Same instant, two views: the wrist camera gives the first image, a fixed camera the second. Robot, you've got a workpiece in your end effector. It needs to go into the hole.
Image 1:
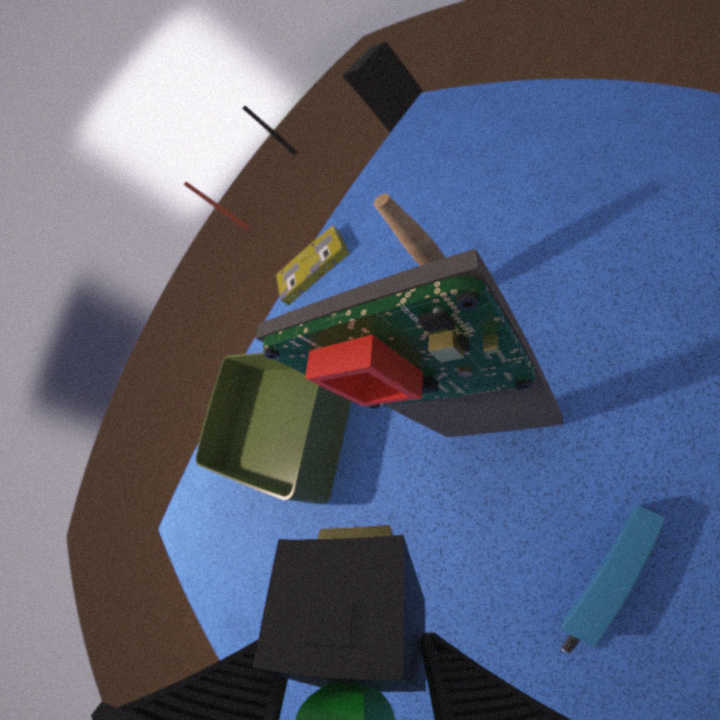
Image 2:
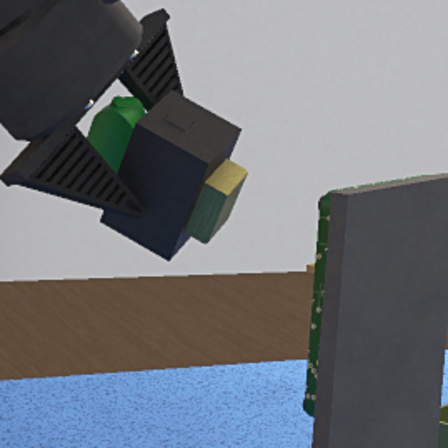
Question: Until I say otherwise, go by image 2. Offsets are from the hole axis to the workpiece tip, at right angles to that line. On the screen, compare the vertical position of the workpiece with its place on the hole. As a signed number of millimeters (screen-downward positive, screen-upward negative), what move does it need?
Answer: +7.8 mm
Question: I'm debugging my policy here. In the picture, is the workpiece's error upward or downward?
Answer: Upward
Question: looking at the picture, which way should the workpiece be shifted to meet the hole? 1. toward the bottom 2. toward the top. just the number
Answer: 1
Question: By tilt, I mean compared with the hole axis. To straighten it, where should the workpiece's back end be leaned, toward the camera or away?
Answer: It should be leaned away from the camera.
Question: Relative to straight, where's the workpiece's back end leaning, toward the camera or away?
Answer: It's leaning toward the camera.
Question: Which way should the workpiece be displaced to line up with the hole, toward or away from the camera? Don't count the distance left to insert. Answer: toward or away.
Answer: away
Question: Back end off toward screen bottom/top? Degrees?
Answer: Toward screen top, 20°
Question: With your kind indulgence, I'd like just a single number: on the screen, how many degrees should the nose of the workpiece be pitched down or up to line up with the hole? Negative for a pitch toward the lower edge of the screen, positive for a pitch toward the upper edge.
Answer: +20°
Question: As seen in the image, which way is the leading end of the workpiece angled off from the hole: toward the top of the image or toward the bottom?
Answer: bottom
